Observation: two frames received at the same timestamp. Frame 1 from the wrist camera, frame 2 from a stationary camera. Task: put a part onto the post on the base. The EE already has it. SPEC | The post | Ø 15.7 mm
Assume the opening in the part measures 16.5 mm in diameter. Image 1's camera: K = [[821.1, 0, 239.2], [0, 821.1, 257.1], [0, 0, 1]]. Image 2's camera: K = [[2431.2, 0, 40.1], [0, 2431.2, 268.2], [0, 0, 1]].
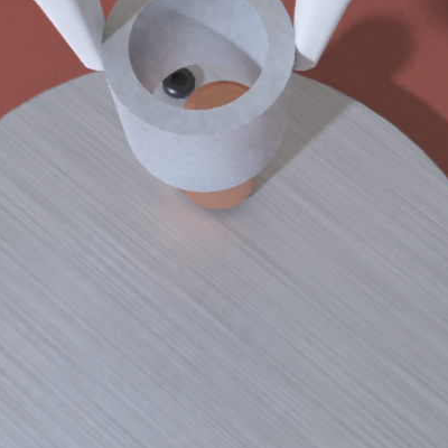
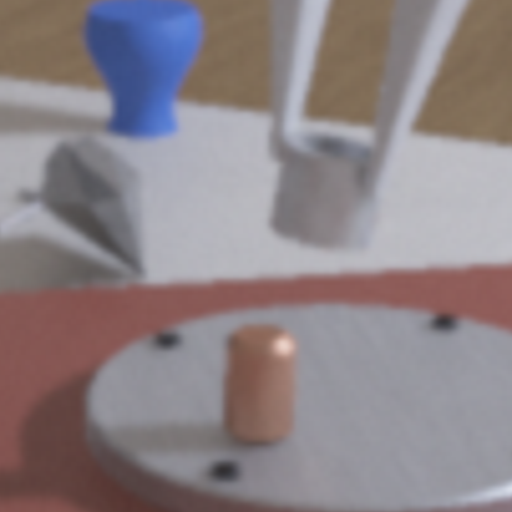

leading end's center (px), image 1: [205, 116]
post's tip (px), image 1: [228, 112]
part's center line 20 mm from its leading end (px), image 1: [198, 45]
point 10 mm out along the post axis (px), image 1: [234, 79]
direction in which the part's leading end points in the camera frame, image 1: [0.00, 0.25, 0.97]
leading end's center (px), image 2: [320, 234]
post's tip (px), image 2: [260, 333]
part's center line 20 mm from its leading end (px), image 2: [337, 147]
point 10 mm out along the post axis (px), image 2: [260, 290]
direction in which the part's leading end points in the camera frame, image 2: [-0.15, 0.93, 0.32]
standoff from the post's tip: 21 mm
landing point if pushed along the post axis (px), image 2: [318, 322]
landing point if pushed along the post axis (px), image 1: [195, 182]
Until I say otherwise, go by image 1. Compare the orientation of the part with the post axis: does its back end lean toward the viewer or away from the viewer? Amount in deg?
toward, 8 deg
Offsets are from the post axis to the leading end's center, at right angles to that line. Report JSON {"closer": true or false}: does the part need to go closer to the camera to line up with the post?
{"closer": false}
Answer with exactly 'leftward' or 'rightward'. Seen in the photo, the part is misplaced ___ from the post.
leftward
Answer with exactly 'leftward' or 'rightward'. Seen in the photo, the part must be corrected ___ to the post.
rightward
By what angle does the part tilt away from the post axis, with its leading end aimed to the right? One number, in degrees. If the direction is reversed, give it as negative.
6
